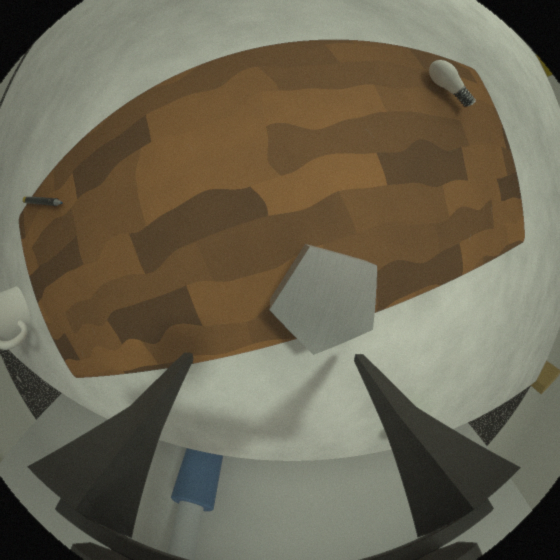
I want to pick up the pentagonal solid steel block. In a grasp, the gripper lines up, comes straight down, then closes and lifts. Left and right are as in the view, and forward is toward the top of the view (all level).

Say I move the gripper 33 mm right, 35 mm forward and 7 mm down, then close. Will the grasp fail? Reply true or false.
false

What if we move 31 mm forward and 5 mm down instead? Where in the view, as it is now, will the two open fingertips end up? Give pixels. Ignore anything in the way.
[188, 308] and [358, 310]

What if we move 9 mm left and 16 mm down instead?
[188, 342] and [334, 345]

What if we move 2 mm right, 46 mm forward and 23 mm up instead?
[166, 300] and [386, 302]

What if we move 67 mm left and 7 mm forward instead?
[114, 338] and [250, 352]
